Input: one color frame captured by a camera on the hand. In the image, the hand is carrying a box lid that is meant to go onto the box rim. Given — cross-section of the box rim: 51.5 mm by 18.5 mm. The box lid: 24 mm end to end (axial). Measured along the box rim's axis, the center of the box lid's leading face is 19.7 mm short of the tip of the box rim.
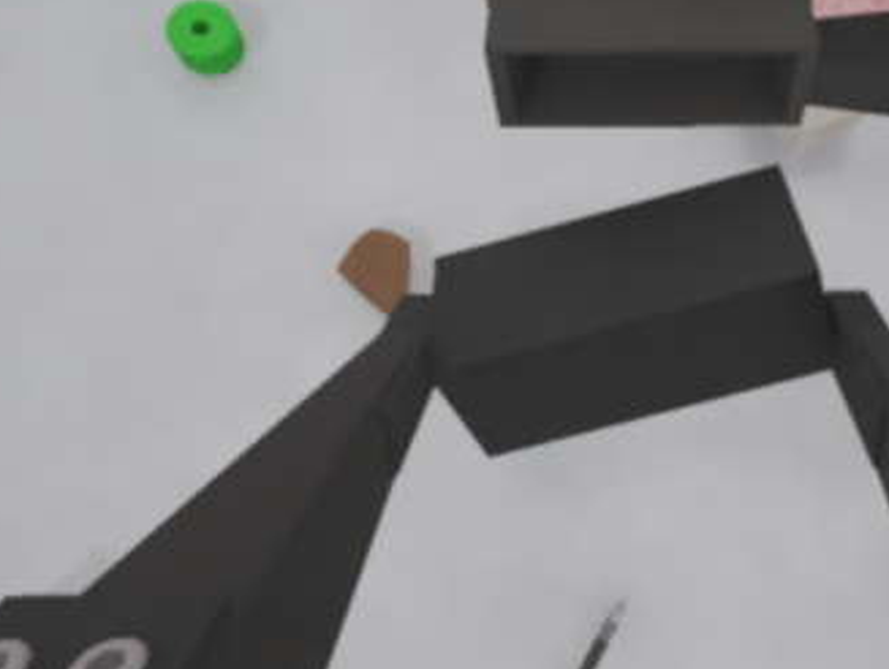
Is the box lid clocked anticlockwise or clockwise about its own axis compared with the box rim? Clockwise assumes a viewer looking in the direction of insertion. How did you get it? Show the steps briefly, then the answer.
Across its leading end, its midline runs from (462, 302) to (787, 214)
Matched to the box rim, that would run from (452, 276) to (787, 241)
So it's rolled about 13° anticlockwise
Final answer: Anticlockwise
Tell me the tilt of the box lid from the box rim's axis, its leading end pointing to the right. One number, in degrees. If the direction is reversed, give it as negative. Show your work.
Leading end at (623, 258)
20 mm back along its center line: (638, 352)
If it were straight, that would be at (623, 368)
The difference has a component of 15.6 px to the right
At about 6.54 px/mm, that's 15.6 / 6.54 = 2.4 mm
Its rear end leans asin(2.4 / 20) = 7° that way, so its leading end points to the left
Final answer: -7
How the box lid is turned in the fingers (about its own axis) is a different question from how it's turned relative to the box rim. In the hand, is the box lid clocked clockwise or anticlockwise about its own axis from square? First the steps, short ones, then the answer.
Across its leading end, its midline runs from (462, 302) to (787, 214)
Square in the fingers, that would run from (451, 275) to (787, 242)
So it's rolled about 14° anticlockwise
Final answer: Anticlockwise
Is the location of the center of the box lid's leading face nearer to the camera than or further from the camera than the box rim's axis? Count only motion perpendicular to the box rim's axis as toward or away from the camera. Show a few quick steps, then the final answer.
Leading end at (623, 258), box rim at (651, 90)
Gap along the axis ≈ 19.7 mm
Pushed straight on, it lands at (623, 166)
Its miss has a component of 75.5 px further from the camera
Scale that way ≈ 3.81 px/mm
Offset = 75.5 / 3.81 = 19.8 mm
Final answer: Further
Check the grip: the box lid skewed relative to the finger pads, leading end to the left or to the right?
Left
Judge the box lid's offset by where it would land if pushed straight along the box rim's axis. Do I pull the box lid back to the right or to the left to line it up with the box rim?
right
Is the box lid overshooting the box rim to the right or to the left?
left
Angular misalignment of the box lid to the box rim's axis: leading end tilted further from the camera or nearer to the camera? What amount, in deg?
12 degrees further
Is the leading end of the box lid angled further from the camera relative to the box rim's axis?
Yes
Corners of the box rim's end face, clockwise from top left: (483, 49), (820, 47), (801, 126), (499, 128)
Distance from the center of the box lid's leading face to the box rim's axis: 20.4 mm
